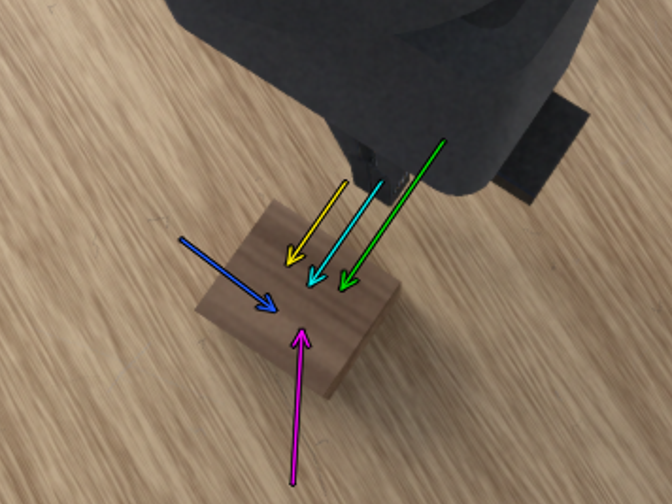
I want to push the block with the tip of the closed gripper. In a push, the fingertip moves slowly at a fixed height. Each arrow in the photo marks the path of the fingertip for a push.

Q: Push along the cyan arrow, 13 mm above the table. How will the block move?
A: It slides along with almost no turn.
